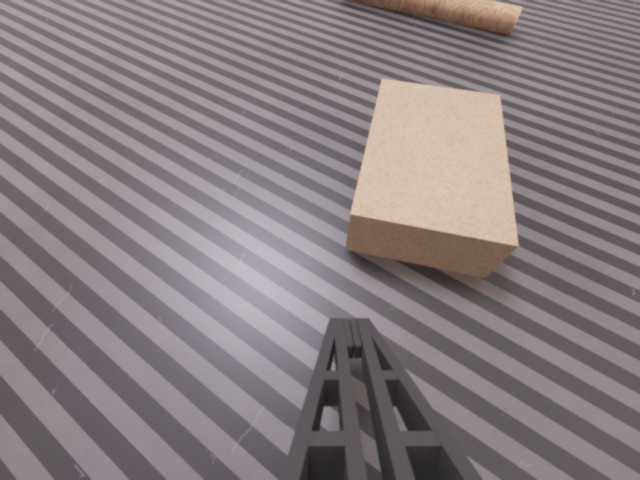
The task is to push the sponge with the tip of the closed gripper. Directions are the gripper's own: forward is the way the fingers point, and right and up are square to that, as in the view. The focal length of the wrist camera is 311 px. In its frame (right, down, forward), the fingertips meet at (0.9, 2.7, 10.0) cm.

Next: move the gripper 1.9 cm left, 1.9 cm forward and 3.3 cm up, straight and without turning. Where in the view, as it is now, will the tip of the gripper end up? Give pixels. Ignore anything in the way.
(294, 211)

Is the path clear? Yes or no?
Yes

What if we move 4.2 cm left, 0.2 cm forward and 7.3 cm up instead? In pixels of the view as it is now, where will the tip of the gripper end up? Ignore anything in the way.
(194, 74)
